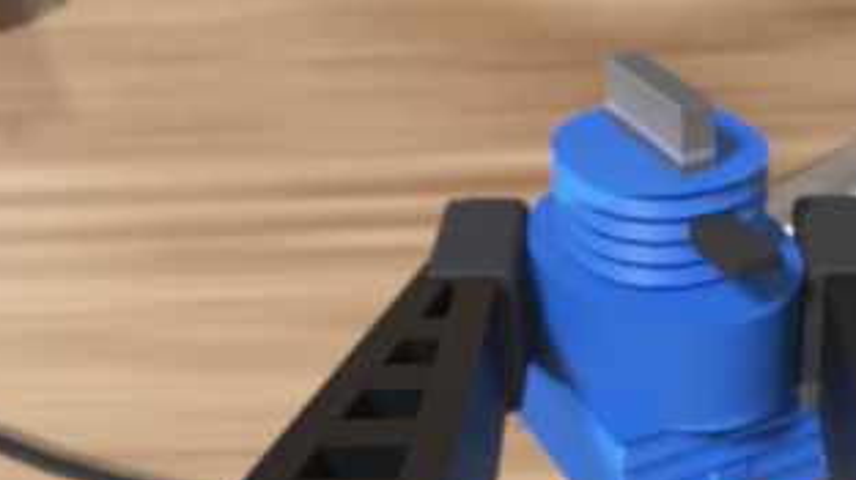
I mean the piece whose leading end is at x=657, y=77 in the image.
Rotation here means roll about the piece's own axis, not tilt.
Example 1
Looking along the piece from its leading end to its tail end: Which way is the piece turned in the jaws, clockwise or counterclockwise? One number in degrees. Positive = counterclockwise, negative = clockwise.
28
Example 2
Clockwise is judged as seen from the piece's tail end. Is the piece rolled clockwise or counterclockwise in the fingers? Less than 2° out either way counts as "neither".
Clockwise
